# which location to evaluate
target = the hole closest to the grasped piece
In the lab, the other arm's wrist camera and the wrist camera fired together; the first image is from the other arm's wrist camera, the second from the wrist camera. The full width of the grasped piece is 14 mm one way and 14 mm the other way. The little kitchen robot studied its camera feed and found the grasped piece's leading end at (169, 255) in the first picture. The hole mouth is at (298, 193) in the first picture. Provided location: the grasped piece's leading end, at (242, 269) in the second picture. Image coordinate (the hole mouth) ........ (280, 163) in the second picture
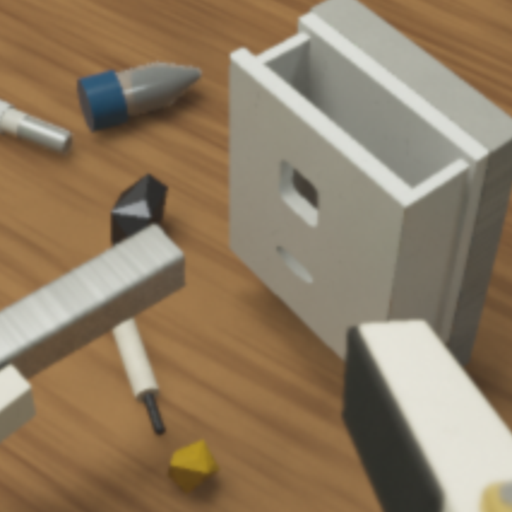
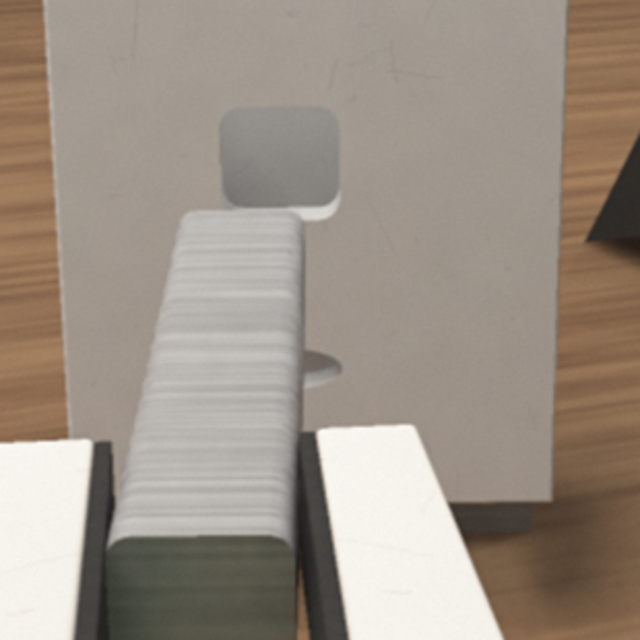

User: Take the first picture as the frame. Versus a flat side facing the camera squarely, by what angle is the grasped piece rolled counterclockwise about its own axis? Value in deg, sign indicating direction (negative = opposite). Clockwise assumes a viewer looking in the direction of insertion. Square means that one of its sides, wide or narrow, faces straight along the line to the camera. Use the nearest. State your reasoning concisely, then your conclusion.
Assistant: Across its tip, its midline runs from (153, 239) to (185, 272)
Square to the camera, that would run from (155, 232) to (182, 279)
So it's rolled about 35° counterclockwise
=> 35
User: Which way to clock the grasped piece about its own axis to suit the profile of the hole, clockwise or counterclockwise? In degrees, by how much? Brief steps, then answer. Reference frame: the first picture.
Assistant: Across its tip, its midline runs from (153, 239) to (185, 272)
Matched to the hole, that would run from (153, 239) to (185, 272)
So it's rolled about 0°
=> 0 degrees
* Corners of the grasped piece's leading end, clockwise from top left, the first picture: (152, 221), (184, 254), (185, 289), (154, 256)
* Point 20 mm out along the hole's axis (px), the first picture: (240, 228)
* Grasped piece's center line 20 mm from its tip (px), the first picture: (104, 293)
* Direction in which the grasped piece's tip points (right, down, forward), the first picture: [0.81, -0.44, 0.40]
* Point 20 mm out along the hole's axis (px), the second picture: (276, 214)
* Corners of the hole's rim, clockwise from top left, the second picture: (218, 107), (339, 106), (339, 219), (221, 220)
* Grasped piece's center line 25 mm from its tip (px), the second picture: (231, 363)
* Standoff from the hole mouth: 40.8 mm
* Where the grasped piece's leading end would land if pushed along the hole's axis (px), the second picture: (256, 156)
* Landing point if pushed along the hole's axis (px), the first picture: (291, 183)
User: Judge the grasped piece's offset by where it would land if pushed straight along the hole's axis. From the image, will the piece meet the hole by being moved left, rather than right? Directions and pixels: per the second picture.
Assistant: No
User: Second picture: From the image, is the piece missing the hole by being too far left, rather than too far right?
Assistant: Yes
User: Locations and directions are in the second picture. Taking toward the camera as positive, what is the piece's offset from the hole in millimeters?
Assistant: 0.7 mm
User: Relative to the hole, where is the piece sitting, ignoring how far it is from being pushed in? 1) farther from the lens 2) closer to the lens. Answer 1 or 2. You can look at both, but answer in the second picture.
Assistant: 2
